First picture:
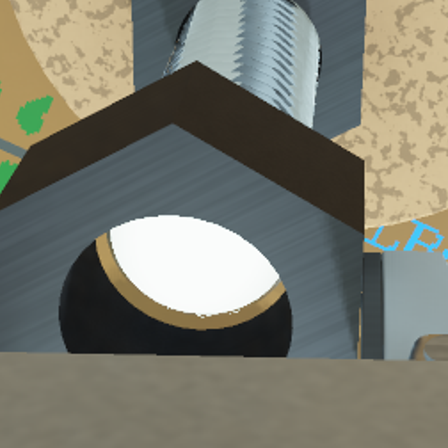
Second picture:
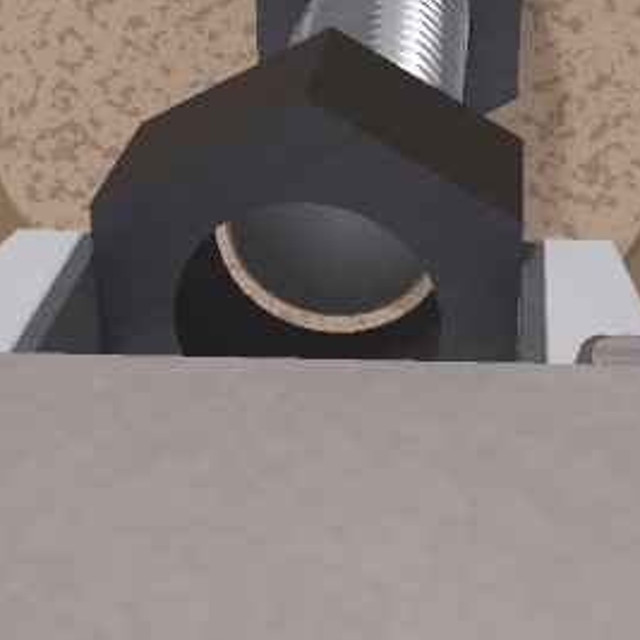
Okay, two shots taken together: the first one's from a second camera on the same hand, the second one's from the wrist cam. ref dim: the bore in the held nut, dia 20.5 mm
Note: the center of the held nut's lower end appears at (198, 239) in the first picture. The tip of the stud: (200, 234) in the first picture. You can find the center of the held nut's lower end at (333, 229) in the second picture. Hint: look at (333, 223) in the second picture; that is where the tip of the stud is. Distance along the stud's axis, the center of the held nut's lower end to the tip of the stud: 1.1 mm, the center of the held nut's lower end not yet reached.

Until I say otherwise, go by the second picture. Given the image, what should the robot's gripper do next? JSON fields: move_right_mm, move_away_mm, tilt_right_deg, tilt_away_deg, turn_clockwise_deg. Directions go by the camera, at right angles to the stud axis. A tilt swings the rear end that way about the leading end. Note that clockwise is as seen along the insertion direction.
{"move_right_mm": -0.1, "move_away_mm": 0.1, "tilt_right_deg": 0, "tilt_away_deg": 0, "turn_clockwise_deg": 0}
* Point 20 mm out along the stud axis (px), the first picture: (174, 333)
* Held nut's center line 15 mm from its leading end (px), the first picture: (178, 311)
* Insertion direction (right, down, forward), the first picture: [0.03, -0.43, 0.90]
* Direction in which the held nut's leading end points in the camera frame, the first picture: [0.03, -0.43, 0.90]
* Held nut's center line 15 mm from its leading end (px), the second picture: (310, 311)
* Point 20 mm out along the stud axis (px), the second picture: (302, 336)
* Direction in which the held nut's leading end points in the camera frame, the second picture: [0.03, -0.42, 0.91]
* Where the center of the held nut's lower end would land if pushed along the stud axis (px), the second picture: (334, 223)
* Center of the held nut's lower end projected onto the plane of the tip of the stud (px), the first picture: (199, 234)
